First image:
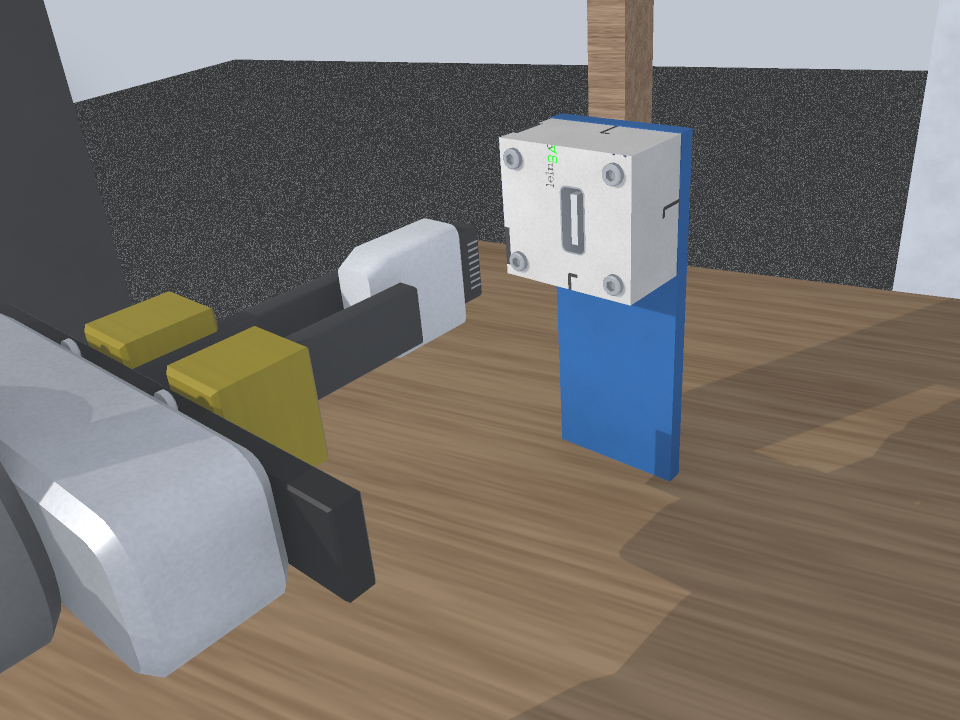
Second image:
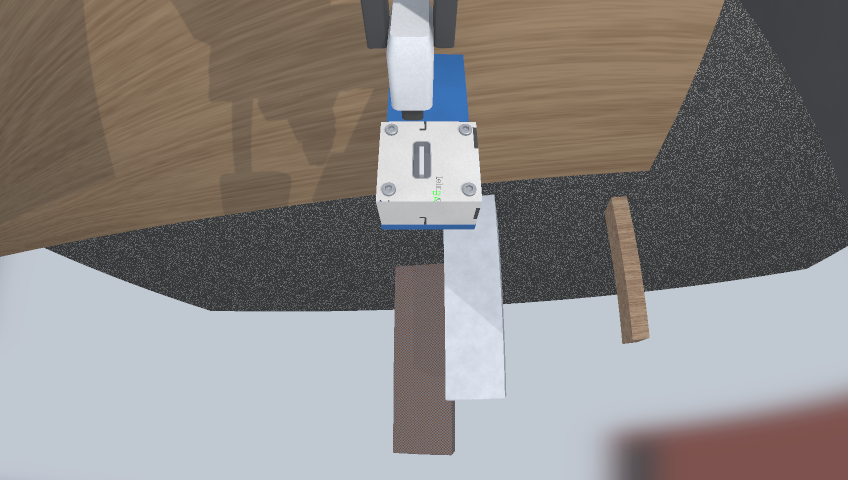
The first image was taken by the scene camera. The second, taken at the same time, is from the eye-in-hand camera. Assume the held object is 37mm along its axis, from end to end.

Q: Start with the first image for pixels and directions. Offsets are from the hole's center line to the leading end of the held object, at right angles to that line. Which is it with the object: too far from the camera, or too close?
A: Too close to the camera, 5.0 mm.

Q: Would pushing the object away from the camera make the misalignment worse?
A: No

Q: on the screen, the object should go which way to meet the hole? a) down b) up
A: a
